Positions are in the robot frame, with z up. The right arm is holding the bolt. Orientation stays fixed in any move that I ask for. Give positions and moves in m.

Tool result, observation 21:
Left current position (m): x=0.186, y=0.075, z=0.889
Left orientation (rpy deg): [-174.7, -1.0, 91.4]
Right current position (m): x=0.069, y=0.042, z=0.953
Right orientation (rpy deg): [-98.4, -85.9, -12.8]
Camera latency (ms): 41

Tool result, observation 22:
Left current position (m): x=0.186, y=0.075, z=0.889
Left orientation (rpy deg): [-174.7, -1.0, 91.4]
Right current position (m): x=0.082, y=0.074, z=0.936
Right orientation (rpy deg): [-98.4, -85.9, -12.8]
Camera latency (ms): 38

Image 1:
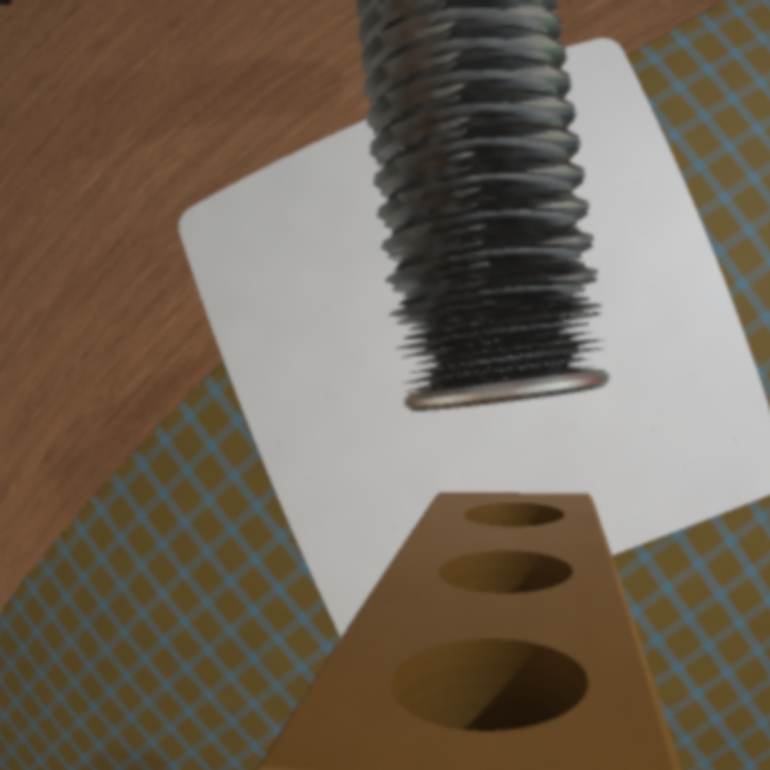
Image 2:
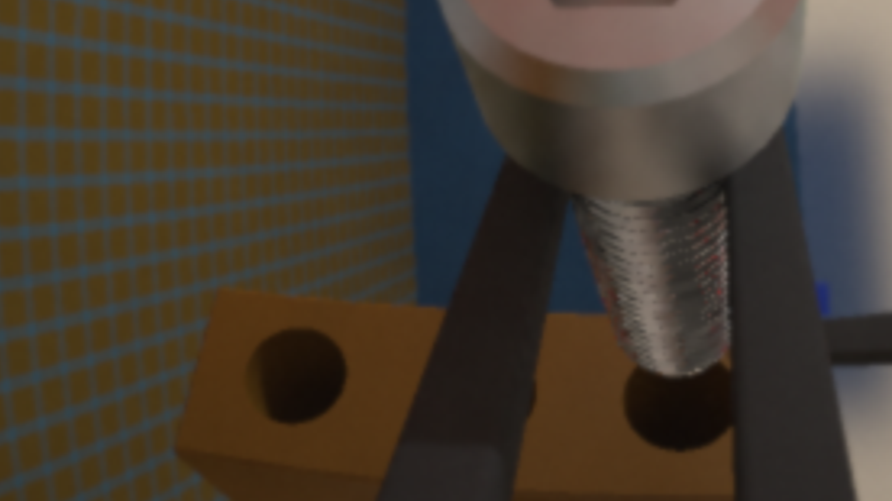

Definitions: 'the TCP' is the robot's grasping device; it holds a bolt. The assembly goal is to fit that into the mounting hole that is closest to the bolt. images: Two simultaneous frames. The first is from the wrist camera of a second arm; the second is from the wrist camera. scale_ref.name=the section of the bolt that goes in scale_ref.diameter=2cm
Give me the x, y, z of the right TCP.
x=0.082, y=0.074, z=0.936
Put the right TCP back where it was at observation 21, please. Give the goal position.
x=0.069, y=0.042, z=0.953
